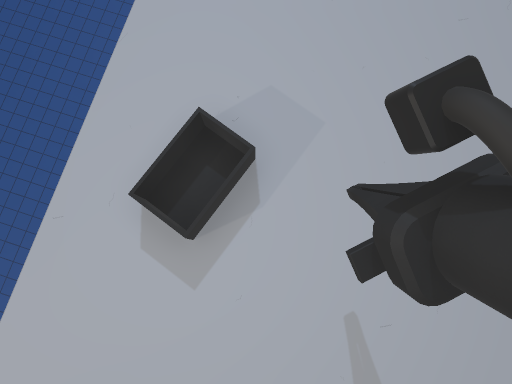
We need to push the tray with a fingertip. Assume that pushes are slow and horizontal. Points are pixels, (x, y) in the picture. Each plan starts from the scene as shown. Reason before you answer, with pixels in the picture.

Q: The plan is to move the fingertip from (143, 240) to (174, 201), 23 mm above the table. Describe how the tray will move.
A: Center of mass: (196, 176)
Looking along the push, its line passes 1 mm left of the center of mass.
That leaves almost no lever to turn it.
Answer: It slides along with almost no turn.

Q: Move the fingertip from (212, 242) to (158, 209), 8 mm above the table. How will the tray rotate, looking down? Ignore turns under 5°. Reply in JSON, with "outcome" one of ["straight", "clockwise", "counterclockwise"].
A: Center of mass: (196, 176)
Looking along the push, its line passes 52 mm left of the center of mass.
Pushing on the left turns it clockwise.
Answer: {"outcome": "clockwise"}

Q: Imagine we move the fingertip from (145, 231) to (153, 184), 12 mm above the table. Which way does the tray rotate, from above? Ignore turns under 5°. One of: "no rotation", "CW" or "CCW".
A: Center of mass: (196, 176)
Looking along the push, its line passes 47 mm left of the center of mass.
Pushing on the left turns it clockwise.
Answer: CW

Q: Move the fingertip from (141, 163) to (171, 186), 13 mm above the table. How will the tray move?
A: Center of mass: (196, 176)
Looking along the push, its line passes 25 mm right of the center of mass.
Pushing on the right turns it counterclockwise.
Answer: It slides, and turns counterclockwise by about 25° (seen from above).

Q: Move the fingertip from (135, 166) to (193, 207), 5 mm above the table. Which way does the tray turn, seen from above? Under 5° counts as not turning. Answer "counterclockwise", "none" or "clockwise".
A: Center of mass: (196, 176)
Looking along the push, its line passes 30 mm right of the center of mass.
Pushing on the right turns it counterclockwise.
Answer: counterclockwise

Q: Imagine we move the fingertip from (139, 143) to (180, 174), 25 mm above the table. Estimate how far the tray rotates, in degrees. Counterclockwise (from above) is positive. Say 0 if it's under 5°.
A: Center of mass: (196, 176)
Looking along the push, its line passes 9 mm right of the center of mass.
Pushing on the right turns it counterclockwise.
Answer: 12
